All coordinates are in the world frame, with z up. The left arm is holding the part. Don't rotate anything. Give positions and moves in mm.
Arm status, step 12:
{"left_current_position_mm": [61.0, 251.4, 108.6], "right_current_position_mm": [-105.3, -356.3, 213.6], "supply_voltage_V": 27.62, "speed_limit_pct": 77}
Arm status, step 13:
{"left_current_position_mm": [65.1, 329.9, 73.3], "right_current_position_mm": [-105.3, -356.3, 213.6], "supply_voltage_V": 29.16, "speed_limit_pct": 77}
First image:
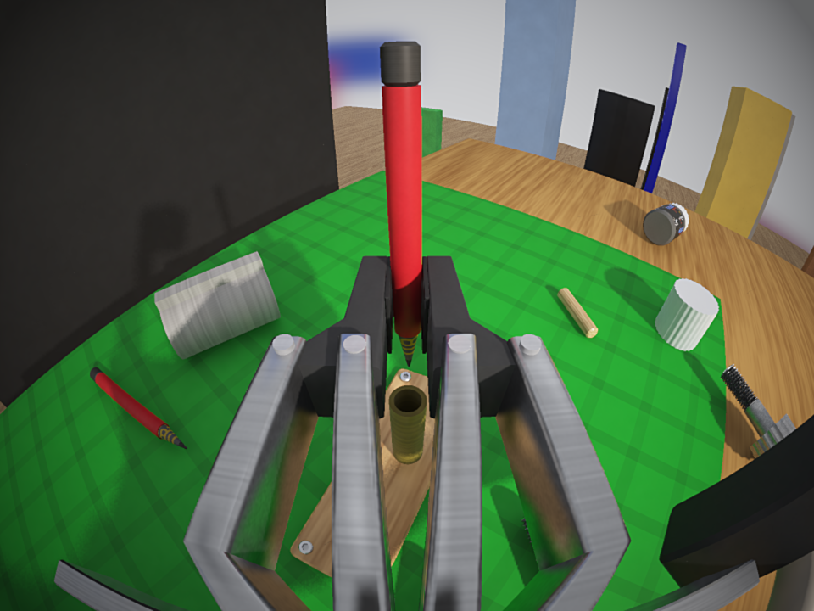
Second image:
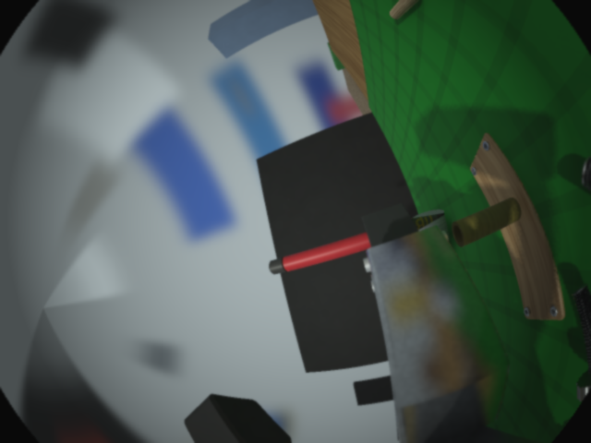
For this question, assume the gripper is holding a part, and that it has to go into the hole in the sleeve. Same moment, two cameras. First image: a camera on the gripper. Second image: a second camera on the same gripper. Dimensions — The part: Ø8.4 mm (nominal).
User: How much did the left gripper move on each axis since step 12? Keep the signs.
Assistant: [4.1, 78.5, -35.3]
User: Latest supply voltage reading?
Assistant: 29.16 V
